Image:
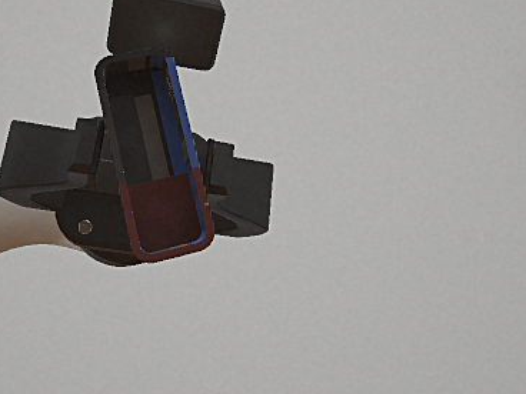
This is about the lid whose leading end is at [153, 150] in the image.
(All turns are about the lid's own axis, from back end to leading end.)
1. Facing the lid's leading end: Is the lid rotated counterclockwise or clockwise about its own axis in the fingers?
counterclockwise
